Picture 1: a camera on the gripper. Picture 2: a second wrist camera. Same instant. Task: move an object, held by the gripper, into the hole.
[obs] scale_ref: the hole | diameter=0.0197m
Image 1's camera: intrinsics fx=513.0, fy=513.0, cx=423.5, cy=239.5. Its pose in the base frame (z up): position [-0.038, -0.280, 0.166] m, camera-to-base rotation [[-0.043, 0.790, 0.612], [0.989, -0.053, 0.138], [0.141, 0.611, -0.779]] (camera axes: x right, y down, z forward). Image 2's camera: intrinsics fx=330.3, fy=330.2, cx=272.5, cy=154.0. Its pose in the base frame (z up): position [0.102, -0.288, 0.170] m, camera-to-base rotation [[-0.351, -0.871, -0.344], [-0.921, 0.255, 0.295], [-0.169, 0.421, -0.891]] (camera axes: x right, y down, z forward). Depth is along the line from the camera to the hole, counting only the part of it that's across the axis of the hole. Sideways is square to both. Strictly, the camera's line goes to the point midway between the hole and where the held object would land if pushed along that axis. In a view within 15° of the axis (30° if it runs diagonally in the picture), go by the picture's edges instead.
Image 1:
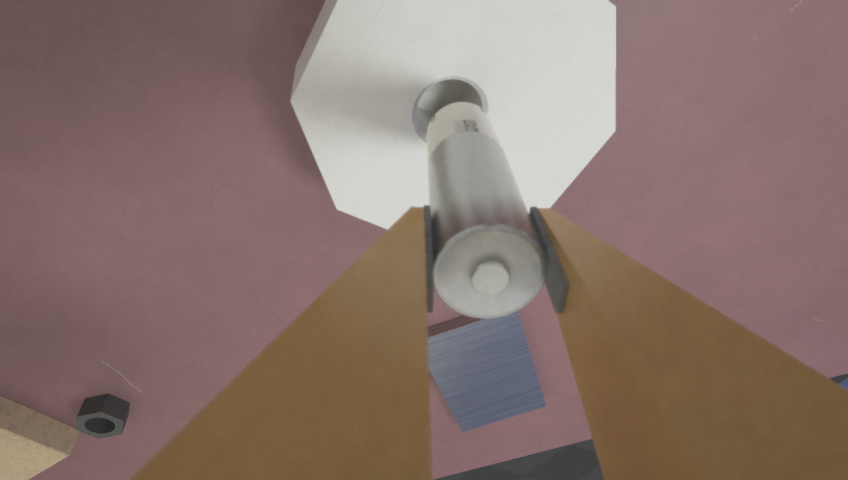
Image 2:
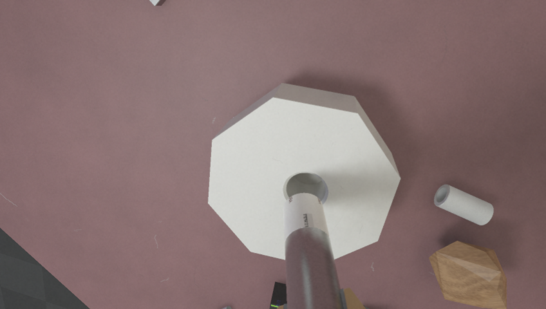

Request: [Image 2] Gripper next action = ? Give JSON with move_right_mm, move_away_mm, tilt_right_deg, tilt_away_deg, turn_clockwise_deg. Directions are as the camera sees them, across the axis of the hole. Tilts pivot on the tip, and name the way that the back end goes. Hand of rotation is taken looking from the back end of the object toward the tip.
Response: {"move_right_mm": -0.1, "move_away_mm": -0.4, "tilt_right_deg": -10, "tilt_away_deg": -3, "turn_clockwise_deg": 0}
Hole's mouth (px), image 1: [450, 114]
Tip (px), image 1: [460, 135]
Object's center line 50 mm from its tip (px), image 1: [479, 228]
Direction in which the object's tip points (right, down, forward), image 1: [-0.01, -0.52, 0.86]
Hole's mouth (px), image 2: [305, 191]
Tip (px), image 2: [303, 208]
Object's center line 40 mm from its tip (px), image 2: [312, 279]
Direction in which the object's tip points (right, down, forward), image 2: [0.00, -0.48, 0.88]
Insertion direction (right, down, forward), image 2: [0.17, -0.42, 0.89]
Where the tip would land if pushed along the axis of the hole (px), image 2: [305, 192]
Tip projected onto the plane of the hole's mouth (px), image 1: [450, 112]
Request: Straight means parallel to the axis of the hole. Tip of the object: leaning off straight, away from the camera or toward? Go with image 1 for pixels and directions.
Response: Away
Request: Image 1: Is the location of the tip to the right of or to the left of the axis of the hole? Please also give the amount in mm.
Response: Right, 0.2 mm
